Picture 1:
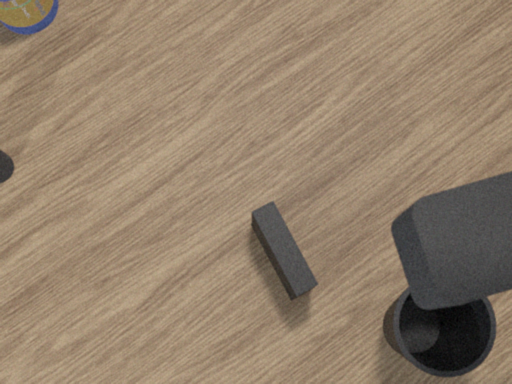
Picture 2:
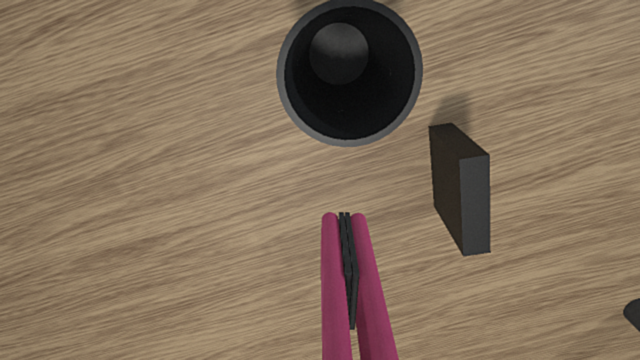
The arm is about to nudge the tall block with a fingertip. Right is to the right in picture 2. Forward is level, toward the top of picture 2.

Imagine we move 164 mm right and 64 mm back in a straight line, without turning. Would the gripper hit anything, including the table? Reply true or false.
false
